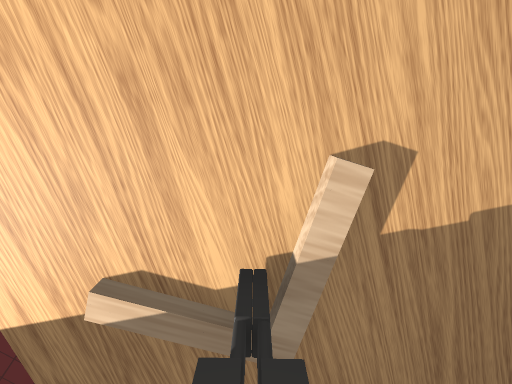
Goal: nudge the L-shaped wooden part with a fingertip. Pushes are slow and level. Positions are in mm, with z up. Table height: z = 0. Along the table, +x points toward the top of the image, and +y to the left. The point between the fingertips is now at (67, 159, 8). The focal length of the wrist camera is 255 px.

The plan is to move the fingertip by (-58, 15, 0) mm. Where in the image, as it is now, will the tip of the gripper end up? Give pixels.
(230, 363)

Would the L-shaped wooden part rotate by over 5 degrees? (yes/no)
no

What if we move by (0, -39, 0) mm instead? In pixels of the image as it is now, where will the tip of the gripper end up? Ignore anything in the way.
(318, 285)

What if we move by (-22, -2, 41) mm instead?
(256, 378)

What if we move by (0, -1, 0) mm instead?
(253, 285)
